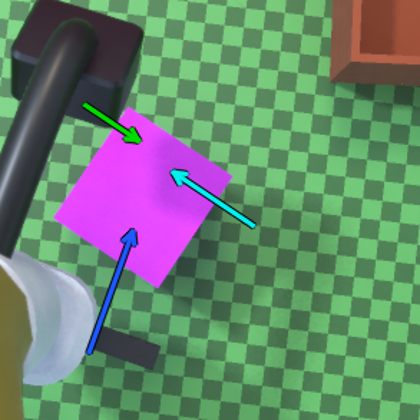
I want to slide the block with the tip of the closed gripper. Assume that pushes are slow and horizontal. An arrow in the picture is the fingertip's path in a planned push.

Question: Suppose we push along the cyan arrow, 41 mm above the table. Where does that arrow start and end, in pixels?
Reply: From (253, 225) to (173, 172)

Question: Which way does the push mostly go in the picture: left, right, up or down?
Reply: left

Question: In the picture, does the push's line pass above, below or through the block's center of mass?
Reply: Above it

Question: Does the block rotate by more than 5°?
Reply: Yes
